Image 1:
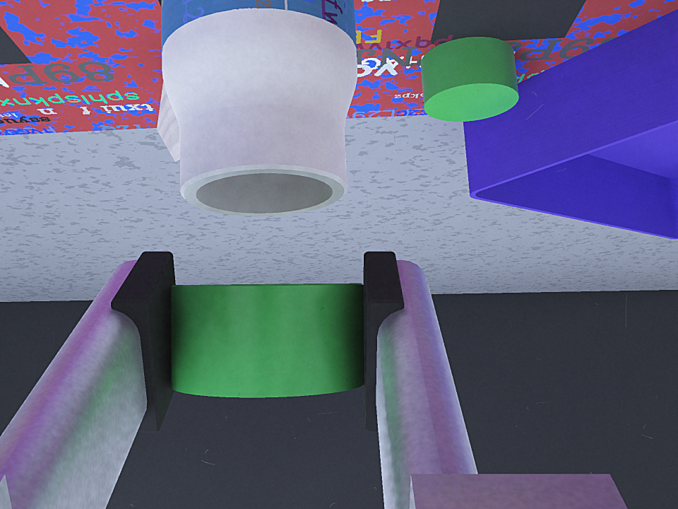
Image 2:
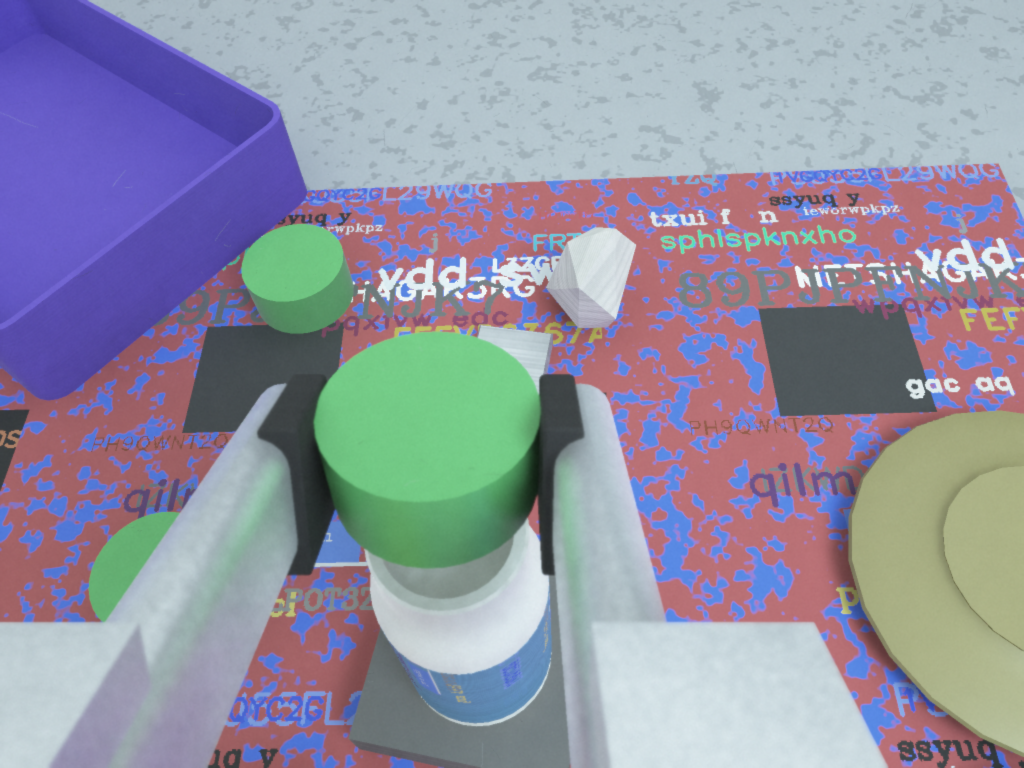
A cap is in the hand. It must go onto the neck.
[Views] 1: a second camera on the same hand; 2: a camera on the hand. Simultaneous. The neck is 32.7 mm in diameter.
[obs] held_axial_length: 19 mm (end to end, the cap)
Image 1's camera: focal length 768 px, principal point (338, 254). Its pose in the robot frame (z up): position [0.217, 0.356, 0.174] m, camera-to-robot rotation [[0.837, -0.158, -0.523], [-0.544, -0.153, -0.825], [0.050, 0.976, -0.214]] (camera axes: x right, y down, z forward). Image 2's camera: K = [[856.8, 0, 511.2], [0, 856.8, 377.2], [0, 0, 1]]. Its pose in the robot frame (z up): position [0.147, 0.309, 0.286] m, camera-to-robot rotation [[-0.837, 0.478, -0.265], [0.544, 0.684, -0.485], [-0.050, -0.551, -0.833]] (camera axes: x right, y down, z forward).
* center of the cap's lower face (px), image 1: (268, 284)
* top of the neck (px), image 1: (264, 195)
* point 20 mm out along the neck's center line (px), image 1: (267, 295)
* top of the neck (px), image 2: (446, 532)
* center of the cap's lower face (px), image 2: (436, 479)
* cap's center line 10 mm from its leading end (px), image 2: (432, 444)
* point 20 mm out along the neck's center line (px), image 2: (433, 487)
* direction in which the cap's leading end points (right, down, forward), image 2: [0.01, 0.69, 0.73]
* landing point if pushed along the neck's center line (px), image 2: (447, 518)
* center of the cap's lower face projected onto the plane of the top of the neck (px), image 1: (265, 199)
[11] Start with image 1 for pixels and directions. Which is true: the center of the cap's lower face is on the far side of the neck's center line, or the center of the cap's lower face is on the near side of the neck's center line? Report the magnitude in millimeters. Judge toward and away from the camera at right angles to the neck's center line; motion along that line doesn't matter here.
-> far side, 2.9 mm
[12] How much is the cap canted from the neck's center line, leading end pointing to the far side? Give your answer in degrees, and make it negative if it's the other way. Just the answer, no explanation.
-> -10
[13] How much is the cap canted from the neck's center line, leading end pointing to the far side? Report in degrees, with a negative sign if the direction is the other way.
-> -10
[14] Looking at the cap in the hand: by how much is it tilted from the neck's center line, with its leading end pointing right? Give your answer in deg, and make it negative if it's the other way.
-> +1
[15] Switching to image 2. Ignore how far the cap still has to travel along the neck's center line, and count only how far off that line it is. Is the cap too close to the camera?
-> No.
